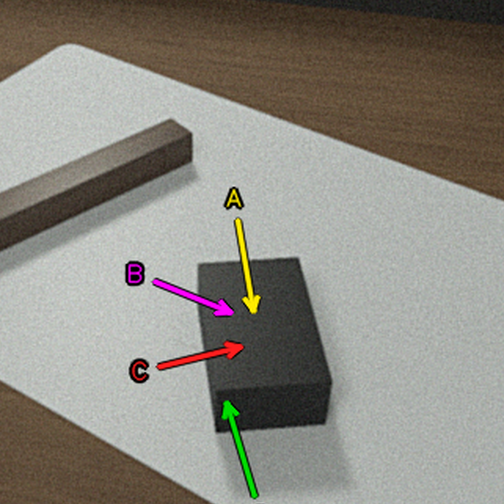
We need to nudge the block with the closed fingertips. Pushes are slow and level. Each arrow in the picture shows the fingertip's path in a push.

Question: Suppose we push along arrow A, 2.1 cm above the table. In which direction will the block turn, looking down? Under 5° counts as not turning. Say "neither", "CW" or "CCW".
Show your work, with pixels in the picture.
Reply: The push goes from (237, 220) to (253, 310).
In the picture, it goes mostly down.
The center of mass is at (258, 341). Projected to the push's height, it's at (259, 334).
The push's line passes through the center of mass.
Pushing down, through the center of mass, slides it with almost no turn.
Answer: neither
